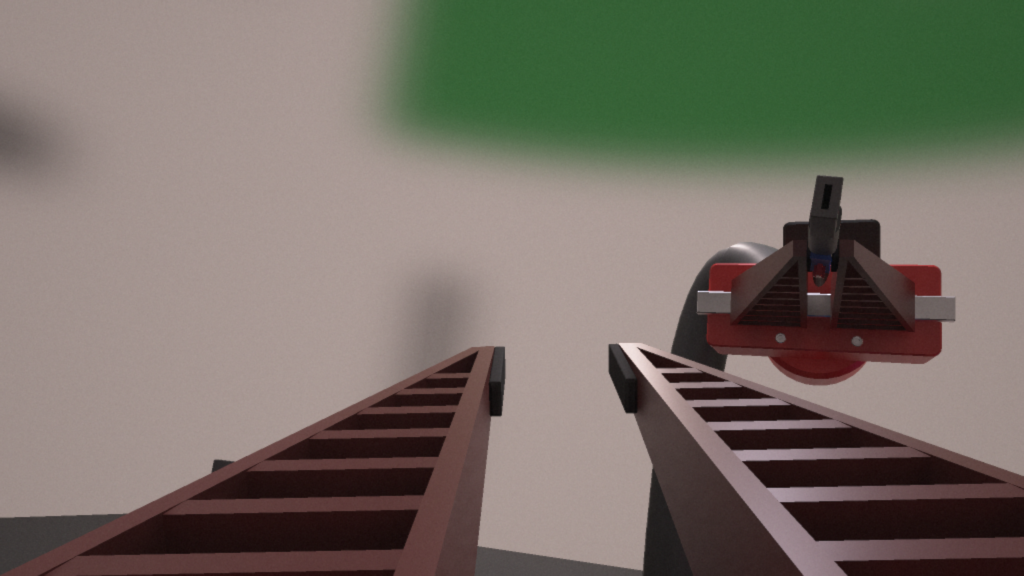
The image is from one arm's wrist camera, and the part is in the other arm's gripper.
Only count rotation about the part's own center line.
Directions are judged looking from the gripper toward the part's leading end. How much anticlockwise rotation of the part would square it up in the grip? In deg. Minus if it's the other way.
-8
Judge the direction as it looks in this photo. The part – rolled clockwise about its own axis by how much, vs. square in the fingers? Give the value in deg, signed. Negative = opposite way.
+8
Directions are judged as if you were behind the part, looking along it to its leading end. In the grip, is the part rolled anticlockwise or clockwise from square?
anticlockwise
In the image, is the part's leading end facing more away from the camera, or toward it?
toward
